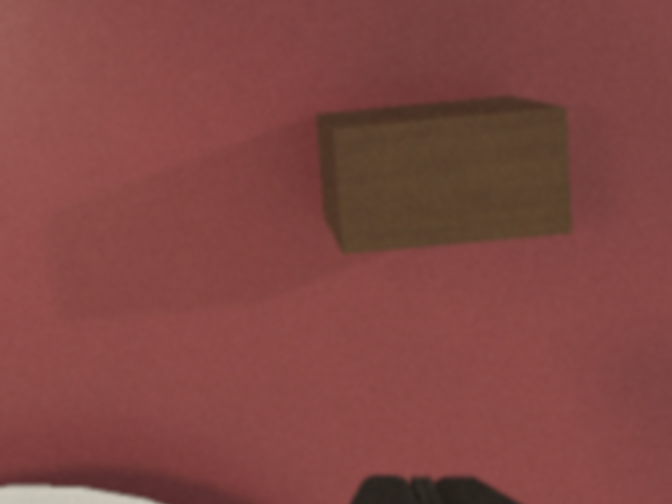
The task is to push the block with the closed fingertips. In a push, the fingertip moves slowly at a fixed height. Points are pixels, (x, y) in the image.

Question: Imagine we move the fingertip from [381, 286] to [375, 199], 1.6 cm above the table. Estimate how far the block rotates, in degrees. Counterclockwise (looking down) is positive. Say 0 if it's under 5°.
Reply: -9
